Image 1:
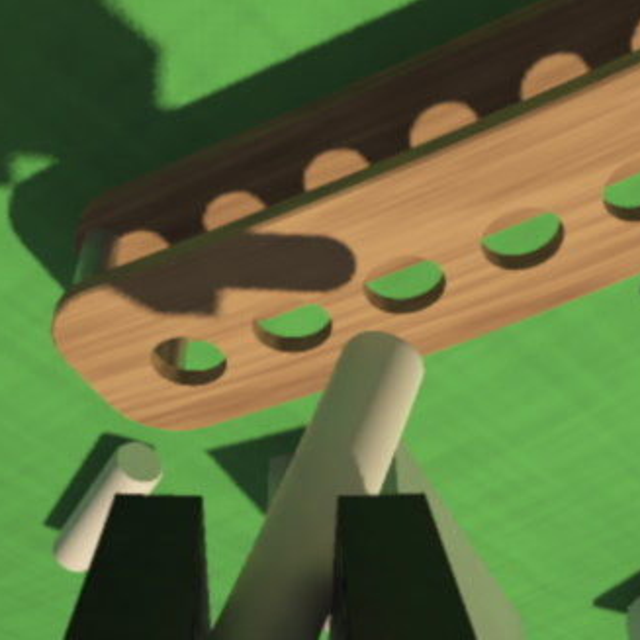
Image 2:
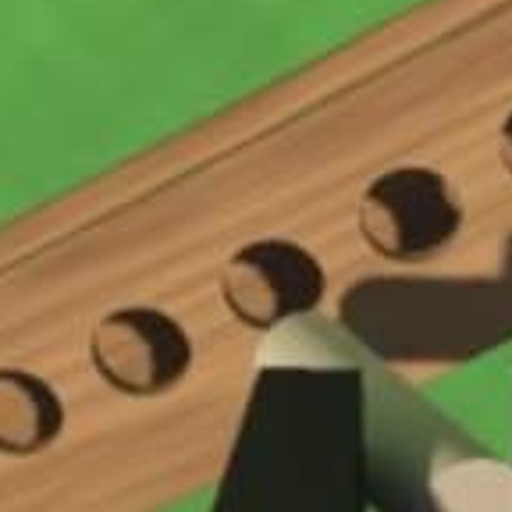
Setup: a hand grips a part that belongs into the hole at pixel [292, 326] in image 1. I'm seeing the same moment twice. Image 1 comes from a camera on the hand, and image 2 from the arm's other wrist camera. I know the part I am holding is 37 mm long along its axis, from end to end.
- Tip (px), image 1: [385, 355]
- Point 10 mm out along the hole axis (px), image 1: [291, 392]
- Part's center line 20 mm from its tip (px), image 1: [317, 517]
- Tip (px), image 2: [301, 356]
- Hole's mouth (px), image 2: [411, 215]
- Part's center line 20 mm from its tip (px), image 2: [382, 435]
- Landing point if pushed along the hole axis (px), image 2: [307, 302]
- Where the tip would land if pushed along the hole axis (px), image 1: [379, 276]
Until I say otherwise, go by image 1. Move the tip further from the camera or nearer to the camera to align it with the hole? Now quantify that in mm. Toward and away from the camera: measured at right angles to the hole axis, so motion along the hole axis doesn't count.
8.0 mm further
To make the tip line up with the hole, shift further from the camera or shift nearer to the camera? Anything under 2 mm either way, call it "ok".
Further
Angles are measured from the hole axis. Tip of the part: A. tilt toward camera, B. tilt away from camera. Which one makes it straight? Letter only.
B
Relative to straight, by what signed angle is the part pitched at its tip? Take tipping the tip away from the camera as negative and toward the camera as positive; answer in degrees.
+5°
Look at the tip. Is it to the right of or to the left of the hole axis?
Right
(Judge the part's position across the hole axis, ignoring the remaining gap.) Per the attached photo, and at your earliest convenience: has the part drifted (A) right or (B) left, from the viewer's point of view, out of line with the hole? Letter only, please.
A
